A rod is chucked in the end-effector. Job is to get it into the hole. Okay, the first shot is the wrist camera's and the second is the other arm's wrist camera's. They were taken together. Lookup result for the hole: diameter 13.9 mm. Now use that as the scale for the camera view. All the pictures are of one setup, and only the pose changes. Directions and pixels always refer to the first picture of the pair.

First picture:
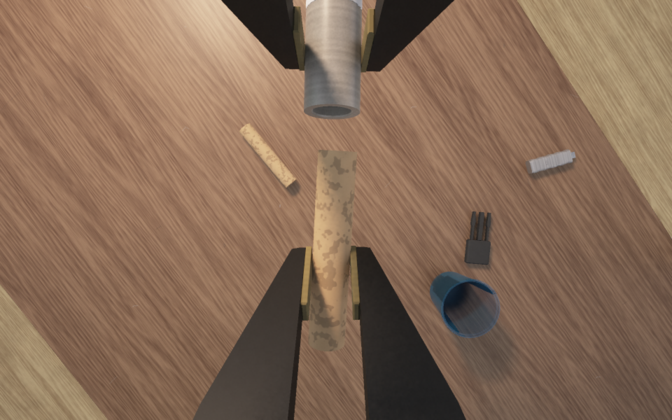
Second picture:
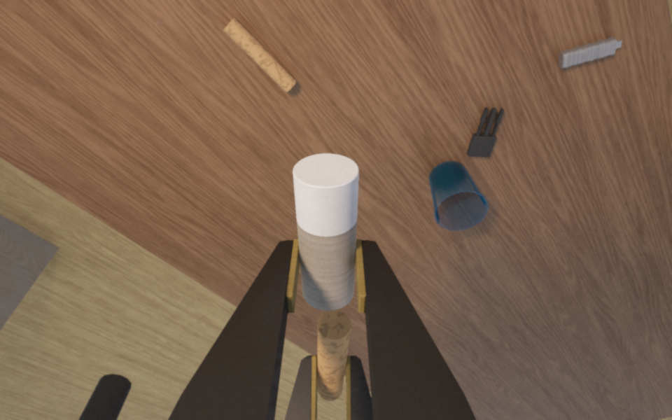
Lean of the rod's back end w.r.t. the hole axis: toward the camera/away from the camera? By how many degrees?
9° away
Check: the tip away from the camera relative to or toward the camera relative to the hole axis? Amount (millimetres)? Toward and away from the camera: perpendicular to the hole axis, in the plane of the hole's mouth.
4.8 mm toward
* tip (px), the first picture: [337, 150]
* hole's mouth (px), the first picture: [331, 112]
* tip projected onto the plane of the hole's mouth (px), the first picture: [338, 108]

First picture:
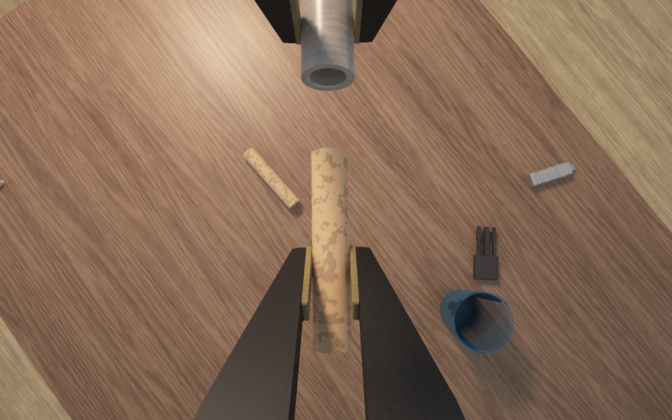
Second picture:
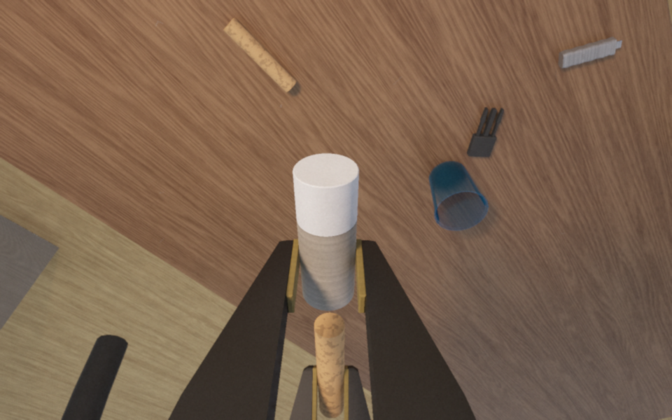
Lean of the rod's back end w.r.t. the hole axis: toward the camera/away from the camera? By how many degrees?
1° toward
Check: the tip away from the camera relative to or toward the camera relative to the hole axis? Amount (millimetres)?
4.3 mm away
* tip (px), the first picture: [329, 153]
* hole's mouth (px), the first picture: [328, 78]
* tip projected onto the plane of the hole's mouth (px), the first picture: [328, 84]
